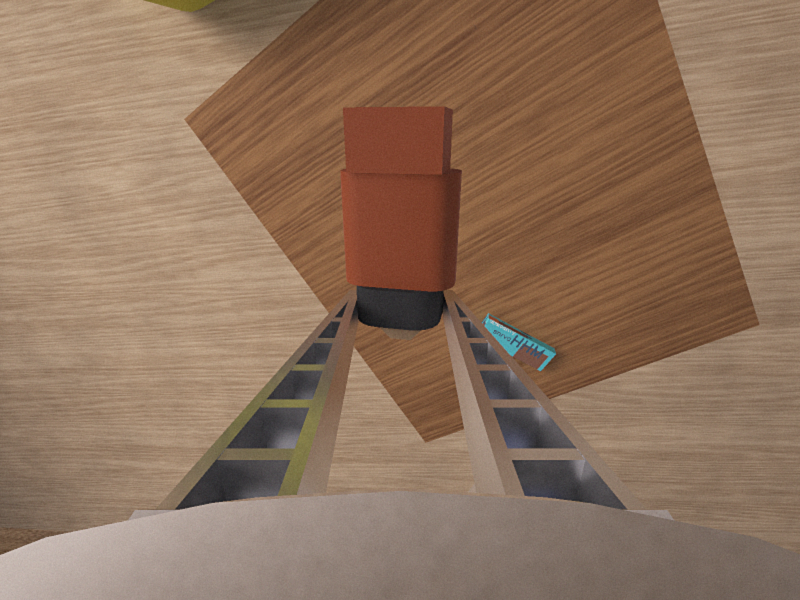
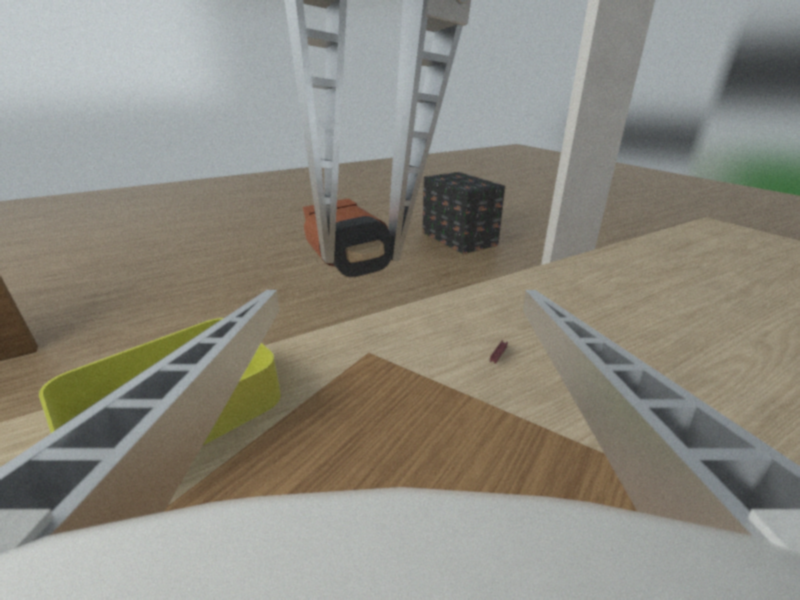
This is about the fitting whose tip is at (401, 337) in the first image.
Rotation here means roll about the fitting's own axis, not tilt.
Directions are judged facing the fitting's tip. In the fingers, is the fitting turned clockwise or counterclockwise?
Counterclockwise
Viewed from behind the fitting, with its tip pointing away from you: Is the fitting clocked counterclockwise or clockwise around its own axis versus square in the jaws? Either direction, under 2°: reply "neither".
Clockwise
